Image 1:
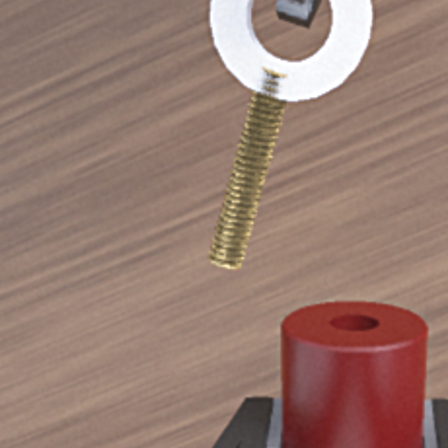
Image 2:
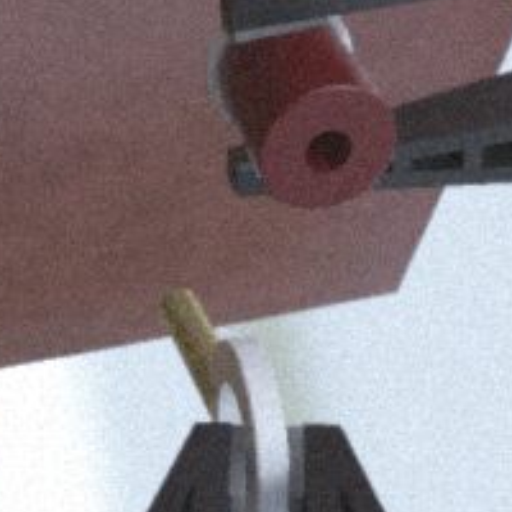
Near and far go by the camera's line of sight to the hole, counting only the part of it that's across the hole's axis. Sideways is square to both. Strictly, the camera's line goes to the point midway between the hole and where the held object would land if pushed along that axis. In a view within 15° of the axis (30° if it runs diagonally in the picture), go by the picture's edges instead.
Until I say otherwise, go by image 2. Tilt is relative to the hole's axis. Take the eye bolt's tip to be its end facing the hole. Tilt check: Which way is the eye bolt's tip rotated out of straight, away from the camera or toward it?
The tip is rotated 15° away from the camera.
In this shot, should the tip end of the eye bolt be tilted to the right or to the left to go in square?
It should be tilted to the right.
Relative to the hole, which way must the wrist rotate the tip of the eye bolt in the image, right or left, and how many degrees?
Right, 6 degrees
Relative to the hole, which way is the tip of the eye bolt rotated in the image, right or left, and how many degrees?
Left, 6 degrees
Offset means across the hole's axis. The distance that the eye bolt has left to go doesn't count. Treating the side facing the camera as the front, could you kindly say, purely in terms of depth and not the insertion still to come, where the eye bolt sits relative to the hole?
Behind it
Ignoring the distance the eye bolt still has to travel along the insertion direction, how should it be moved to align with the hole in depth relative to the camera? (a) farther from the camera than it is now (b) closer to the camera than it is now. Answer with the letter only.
b
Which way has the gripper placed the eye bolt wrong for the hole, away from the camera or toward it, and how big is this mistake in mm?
Away from the camera, 13 mm.
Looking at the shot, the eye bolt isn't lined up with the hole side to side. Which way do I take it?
Right
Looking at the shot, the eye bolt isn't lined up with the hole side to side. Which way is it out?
Left
